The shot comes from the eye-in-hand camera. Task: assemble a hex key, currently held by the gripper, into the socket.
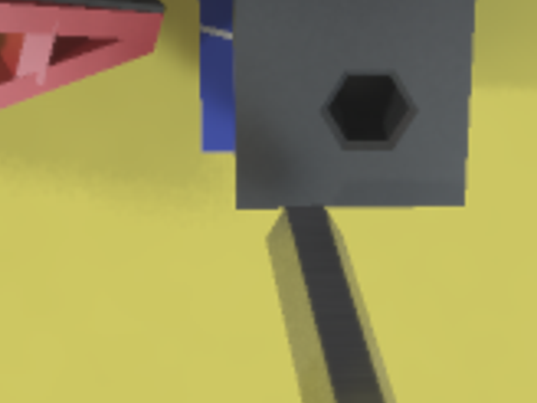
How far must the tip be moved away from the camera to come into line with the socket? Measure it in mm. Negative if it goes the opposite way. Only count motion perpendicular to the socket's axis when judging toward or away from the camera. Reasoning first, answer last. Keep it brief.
Tip at [303, 234], socket at [369, 111]
Gap along the axis ≈ 7.0 mm
Pushed straight in, it lands at [300, 207]
Its miss has a component of 83.7 px away from the camera
Scale that way ≈ 8.56 px/mm
Offset = 83.7 / 8.56 = 9.8 mm
Answer: -9.8

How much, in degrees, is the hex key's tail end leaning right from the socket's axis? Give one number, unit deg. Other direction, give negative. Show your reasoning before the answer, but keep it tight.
Tip at [303, 234]
30 mm back along its center line: [342, 376]
If it were straight, that would be at [319, 380]
The difference has a component of 22.6 px right
At about 11.25 px/mm, that's 22.6 / 11.25 = 2.0 mm
Its tail end leans asin(2.0 / 30) = 4° that way, so its tip points left
Answer: 4

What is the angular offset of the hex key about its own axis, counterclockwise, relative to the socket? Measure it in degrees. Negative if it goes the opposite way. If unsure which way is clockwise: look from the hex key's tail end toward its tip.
0

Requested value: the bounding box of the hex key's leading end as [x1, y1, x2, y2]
[272, 207, 334, 261]

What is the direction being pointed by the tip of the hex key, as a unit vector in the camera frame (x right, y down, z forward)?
[-0.14, -0.40, 0.91]
